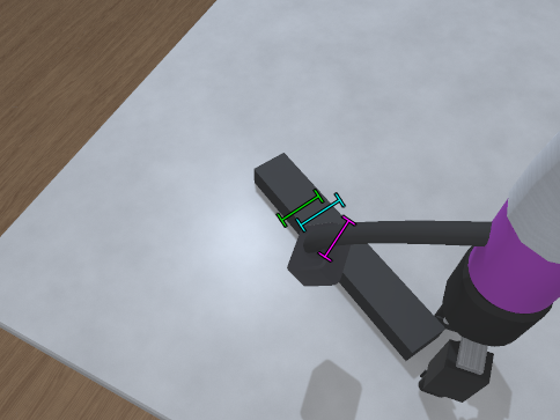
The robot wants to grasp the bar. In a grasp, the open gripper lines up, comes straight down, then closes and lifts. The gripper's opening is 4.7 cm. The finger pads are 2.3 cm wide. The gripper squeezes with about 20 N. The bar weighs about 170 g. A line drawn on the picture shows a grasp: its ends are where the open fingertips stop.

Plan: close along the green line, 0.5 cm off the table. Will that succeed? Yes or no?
Yes
